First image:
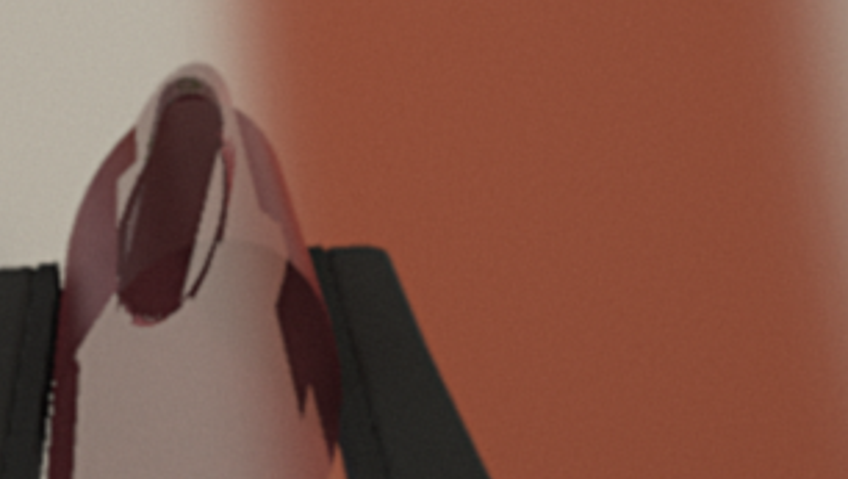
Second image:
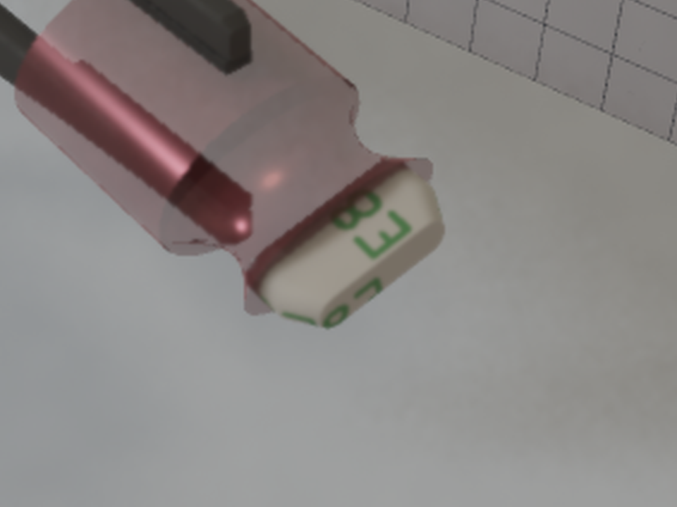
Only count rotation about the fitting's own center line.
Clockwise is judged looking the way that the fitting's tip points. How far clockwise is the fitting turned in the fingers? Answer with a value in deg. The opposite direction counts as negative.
16

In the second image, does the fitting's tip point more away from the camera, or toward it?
toward
